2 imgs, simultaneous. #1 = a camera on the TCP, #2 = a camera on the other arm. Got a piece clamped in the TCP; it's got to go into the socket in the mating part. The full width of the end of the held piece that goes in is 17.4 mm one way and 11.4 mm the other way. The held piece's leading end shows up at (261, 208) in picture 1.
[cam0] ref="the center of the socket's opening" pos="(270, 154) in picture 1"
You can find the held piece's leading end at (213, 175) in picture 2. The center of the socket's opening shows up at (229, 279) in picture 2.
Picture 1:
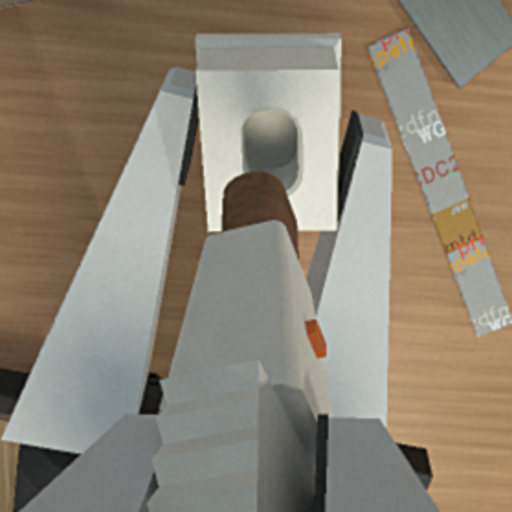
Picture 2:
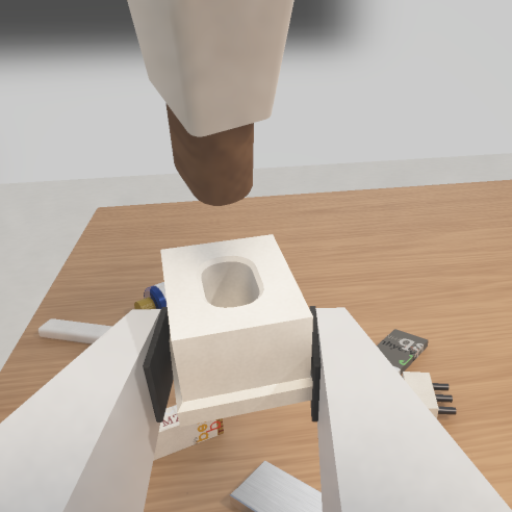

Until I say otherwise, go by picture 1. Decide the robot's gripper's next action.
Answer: Swing the piece's back end 16° toward the viewer, pivoting on its tip. Twist it 16° clockwise, as seen from its back end. Shift the piece 1.3 mm to the right and 1.2 mm toward the viewer. Then push it straight in.

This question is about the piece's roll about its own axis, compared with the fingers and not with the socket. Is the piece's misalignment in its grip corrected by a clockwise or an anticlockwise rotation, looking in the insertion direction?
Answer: Clockwise

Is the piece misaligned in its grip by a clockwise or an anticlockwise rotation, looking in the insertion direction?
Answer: Anticlockwise

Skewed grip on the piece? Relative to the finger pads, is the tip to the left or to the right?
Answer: Left

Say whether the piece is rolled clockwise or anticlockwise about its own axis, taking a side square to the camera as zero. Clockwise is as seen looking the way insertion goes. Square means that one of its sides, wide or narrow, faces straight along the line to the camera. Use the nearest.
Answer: Anticlockwise
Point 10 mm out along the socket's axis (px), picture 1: (269, 173)
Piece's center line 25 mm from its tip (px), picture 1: (259, 307)
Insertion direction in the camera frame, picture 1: [-0.04, -0.58, 0.81]
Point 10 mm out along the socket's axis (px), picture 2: (225, 239)
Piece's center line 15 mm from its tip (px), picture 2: (208, 100)
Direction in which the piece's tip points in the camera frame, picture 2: [-0.06, 0.60, 0.80]
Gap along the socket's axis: 24.5 mm
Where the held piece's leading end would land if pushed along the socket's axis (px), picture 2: (223, 283)
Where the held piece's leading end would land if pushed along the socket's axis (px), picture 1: (263, 160)
